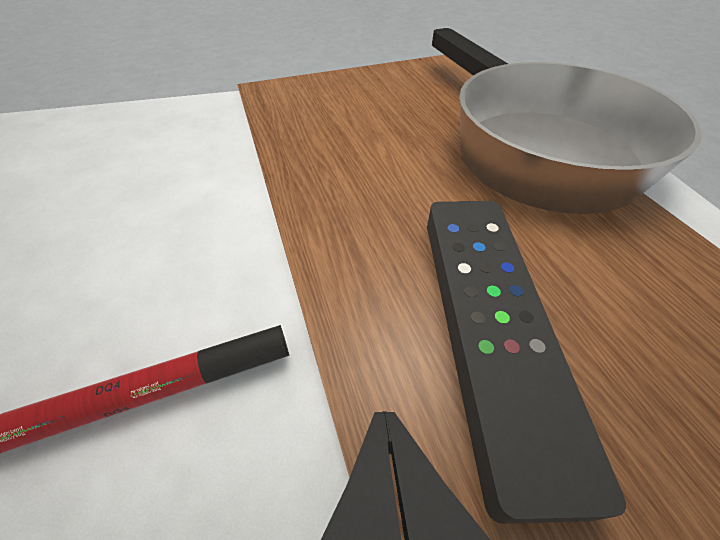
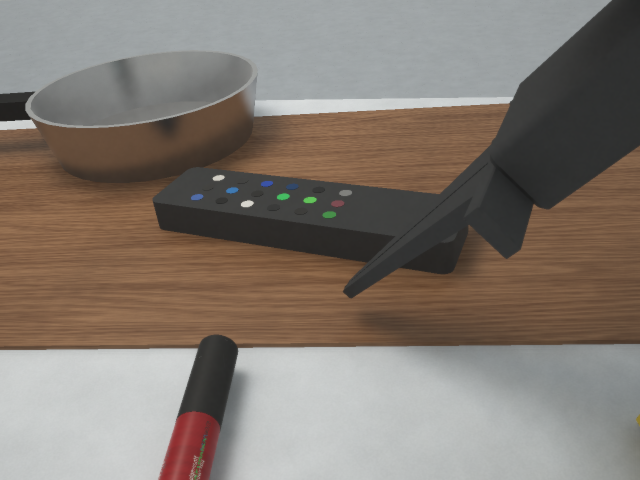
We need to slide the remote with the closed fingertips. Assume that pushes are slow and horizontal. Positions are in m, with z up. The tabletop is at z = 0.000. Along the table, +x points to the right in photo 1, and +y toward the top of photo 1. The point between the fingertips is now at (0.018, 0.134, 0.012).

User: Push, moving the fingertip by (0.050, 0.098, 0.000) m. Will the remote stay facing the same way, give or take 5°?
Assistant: No.

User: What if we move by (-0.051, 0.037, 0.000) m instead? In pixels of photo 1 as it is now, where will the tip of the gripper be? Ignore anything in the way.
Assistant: (278, 338)

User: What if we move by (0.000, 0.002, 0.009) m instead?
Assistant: (385, 404)
